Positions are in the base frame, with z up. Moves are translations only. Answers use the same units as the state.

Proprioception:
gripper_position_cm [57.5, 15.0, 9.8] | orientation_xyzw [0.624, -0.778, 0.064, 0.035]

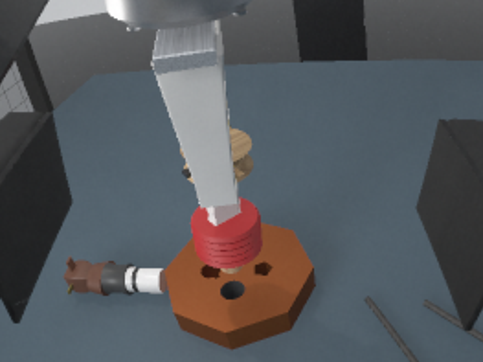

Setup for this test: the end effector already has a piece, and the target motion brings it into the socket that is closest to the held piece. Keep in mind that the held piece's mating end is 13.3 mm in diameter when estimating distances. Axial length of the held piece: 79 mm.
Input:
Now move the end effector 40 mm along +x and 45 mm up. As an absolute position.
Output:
[61.5, 15.0, 14.3]

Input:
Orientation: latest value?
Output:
[0.624, -0.778, 0.064, 0.035]
